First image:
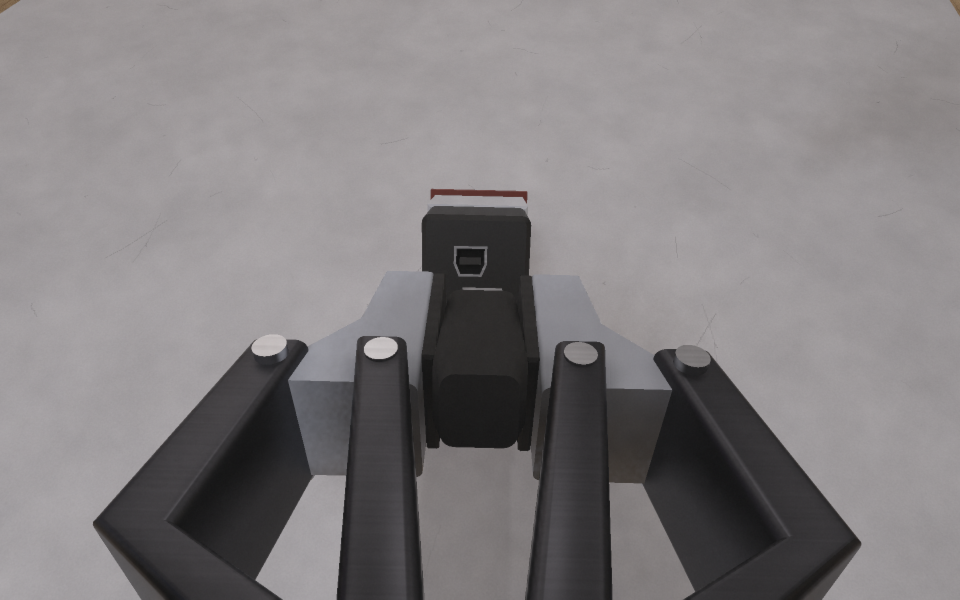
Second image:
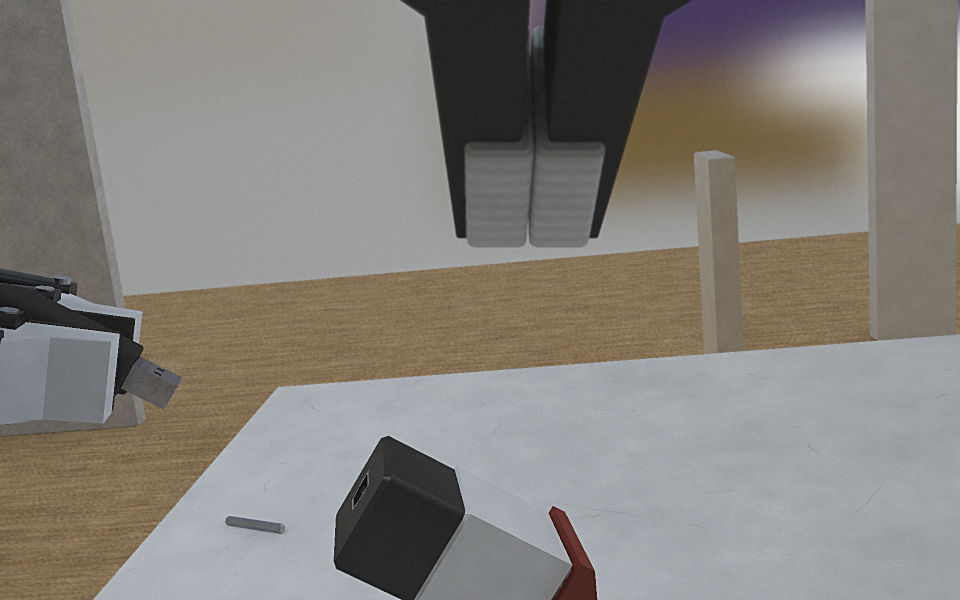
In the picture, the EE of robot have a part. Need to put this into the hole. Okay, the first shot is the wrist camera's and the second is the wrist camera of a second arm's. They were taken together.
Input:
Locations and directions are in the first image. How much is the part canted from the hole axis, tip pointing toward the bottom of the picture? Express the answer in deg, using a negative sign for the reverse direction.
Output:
0
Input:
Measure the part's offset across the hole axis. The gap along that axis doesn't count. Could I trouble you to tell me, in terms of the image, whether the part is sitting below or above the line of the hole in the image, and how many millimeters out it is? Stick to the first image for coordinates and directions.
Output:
Above, 2.4 mm
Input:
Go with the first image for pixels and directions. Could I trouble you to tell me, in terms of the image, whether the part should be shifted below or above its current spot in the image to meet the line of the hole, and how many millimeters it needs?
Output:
Below, 2.4 mm
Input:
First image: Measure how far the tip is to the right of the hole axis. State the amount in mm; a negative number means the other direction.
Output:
3.8
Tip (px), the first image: x=481, y=304
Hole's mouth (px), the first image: x=470, y=261
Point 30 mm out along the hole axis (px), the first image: x=467, y=286
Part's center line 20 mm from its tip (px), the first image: x=481, y=336
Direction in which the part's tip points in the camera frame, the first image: [0.01, -0.27, 0.96]
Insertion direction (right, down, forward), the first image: [0.01, -0.27, 0.96]
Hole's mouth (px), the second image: x=360, y=491
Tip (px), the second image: x=173, y=394
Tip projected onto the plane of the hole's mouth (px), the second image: x=365, y=489
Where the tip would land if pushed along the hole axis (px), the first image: x=483, y=253
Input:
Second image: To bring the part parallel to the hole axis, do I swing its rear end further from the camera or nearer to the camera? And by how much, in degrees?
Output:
0°
